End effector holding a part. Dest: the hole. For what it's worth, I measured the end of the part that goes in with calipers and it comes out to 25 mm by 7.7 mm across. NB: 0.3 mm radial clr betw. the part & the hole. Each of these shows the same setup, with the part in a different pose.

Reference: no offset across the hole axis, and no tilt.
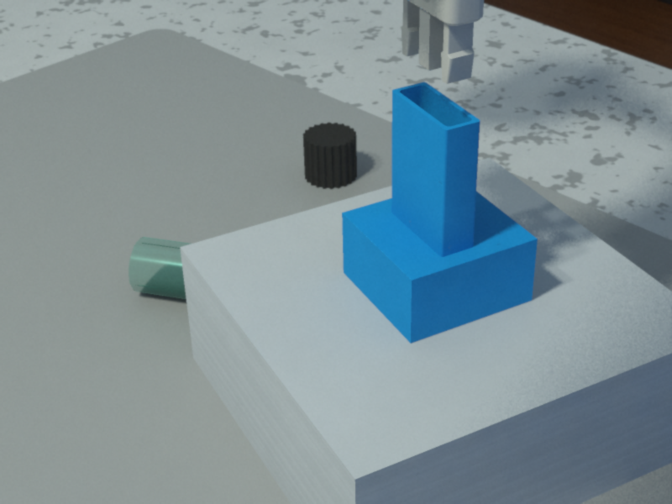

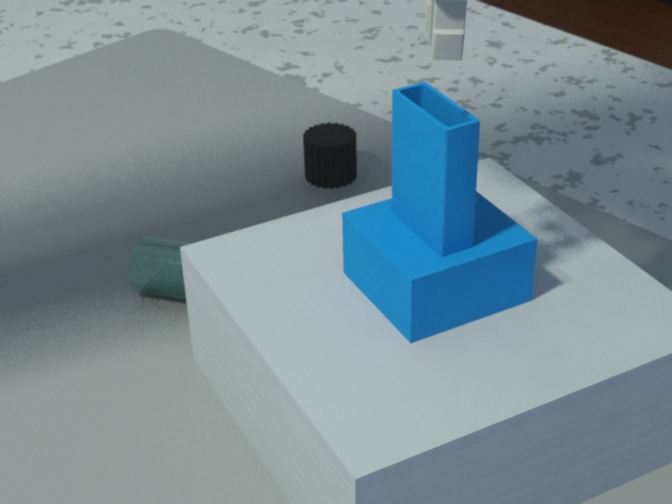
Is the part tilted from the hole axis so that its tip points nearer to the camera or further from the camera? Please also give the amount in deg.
1° nearer
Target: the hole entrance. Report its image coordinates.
(434, 105)
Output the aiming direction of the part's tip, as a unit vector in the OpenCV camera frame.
[-0.02, 0.84, 0.54]

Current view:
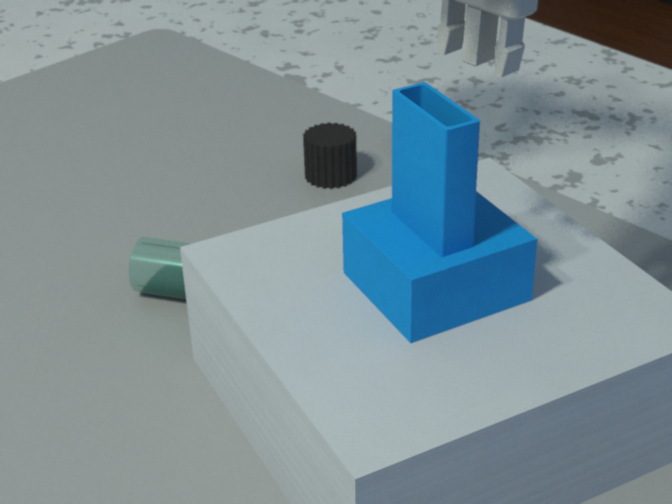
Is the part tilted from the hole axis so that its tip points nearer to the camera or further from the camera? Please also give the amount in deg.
2° nearer
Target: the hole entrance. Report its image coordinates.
(434, 105)
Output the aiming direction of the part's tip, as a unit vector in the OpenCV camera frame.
[-0.02, 0.84, 0.54]

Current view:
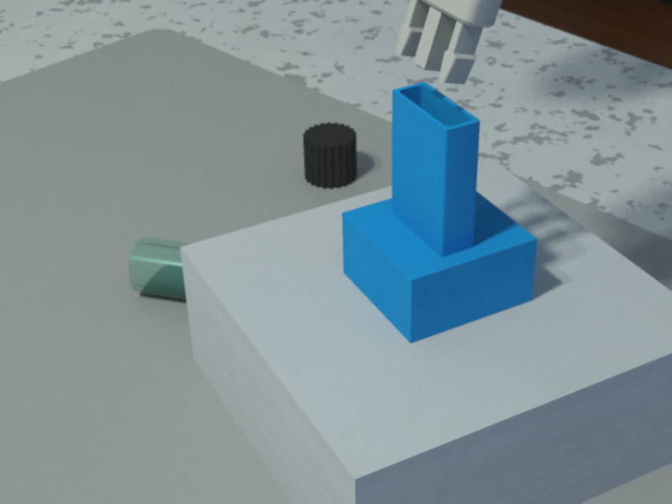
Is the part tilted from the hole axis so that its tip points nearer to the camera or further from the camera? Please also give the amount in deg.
10° nearer
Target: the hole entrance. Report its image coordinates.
(434, 105)
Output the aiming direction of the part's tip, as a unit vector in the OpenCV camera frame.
[-0.26, 0.88, 0.41]

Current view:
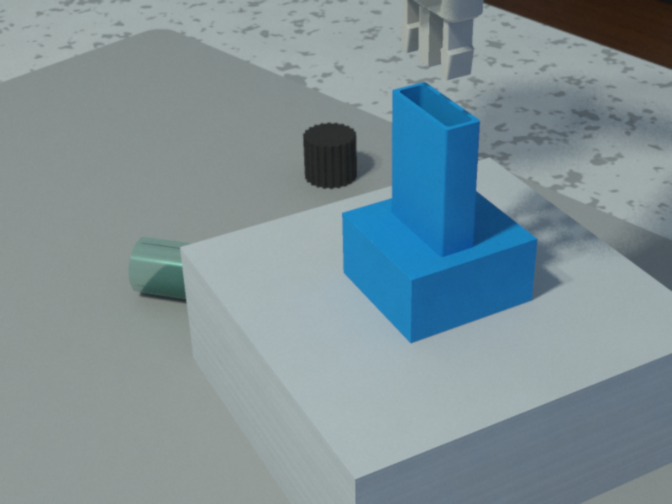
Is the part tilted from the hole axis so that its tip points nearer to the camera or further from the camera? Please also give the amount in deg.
0°
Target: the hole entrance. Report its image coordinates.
(434, 105)
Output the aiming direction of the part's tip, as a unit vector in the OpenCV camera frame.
[0.02, 0.83, 0.56]

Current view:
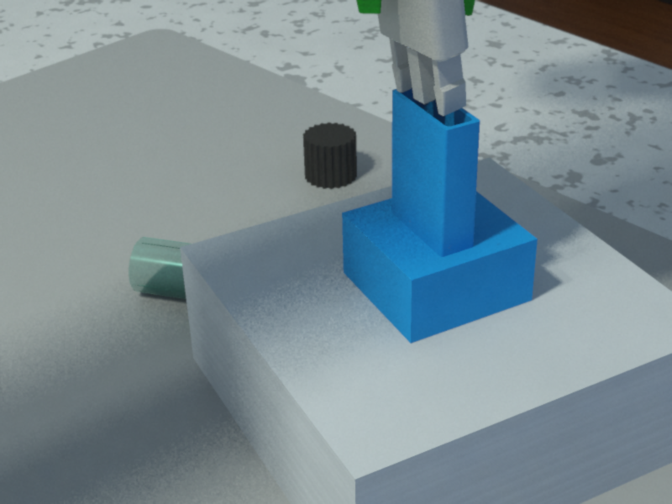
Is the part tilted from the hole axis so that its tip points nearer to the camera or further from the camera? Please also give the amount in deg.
2° further
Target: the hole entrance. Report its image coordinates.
(434, 105)
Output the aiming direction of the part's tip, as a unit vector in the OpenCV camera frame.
[0.16, 0.81, 0.56]

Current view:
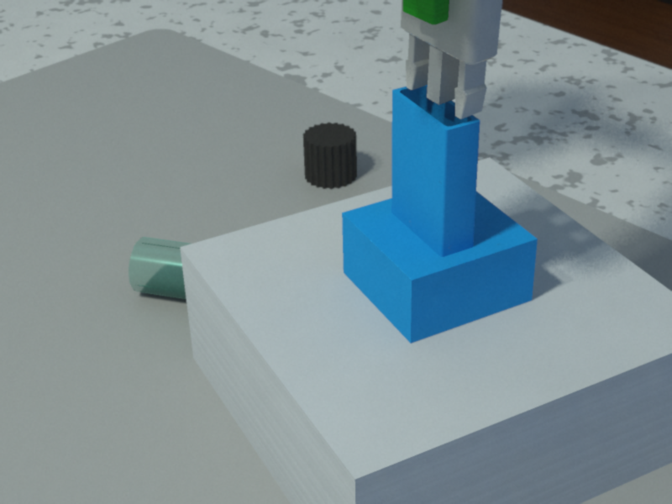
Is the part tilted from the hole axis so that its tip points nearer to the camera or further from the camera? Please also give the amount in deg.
2° further
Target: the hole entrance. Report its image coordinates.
(434, 105)
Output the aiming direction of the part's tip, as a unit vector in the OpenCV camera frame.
[-0.01, 0.81, 0.59]

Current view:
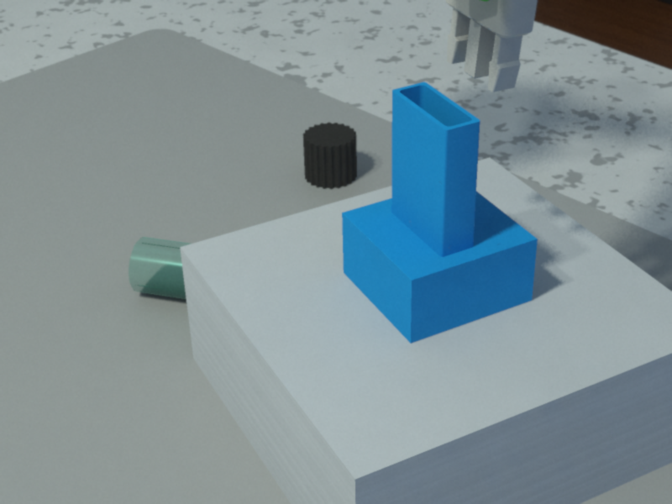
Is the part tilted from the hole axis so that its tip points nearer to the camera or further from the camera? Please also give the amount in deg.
1° nearer
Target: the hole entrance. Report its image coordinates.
(434, 105)
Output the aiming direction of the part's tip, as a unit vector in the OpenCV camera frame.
[-0.05, 0.83, 0.55]
